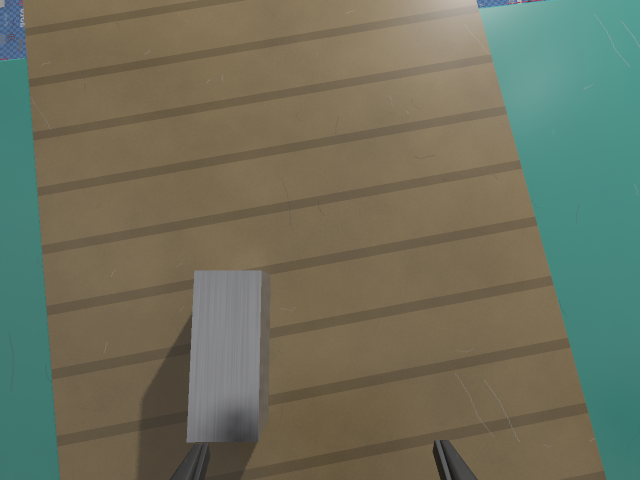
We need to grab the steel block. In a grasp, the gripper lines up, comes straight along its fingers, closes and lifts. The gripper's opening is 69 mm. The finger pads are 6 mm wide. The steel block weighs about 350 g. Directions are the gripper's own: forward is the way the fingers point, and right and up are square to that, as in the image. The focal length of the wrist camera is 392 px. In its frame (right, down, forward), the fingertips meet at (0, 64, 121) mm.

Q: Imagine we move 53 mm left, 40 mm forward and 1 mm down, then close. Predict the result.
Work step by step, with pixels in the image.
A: Open fingertips: (101, 359) and (273, 357)
Their height above the table: 16 mm
Way in: clear.
The fingers overlap it by 17 mm from their tips.
Width at the pads: 26 mm
Once gripped, the pads press on it head-on.
Weight: about 350 g
Center of mass: (233, 348)
The pads can hold that.
Answer: It's held firmly, and lifts cleanly.

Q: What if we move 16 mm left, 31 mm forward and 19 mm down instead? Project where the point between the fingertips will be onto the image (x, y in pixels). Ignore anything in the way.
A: (280, 407)

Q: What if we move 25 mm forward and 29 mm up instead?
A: (319, 320)

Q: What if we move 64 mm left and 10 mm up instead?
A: (107, 428)

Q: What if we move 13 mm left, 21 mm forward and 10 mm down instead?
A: (284, 412)
